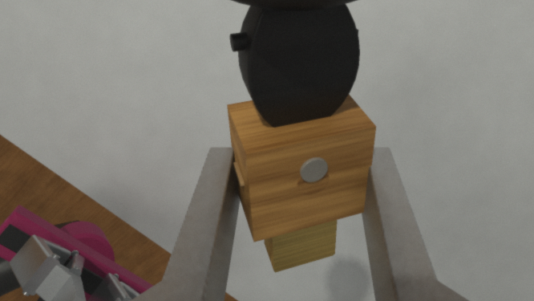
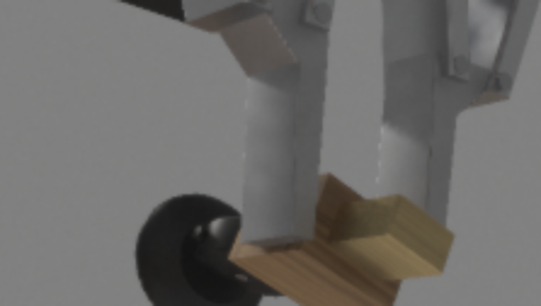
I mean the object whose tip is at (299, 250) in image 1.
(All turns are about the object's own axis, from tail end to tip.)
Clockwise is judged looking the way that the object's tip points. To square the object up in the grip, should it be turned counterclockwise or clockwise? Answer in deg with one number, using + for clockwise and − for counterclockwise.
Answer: +19

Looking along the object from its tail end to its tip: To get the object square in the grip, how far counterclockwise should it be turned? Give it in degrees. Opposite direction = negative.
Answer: -19

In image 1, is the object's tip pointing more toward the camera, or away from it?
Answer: Away

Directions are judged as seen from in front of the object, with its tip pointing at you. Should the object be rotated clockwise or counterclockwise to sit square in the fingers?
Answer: Counterclockwise
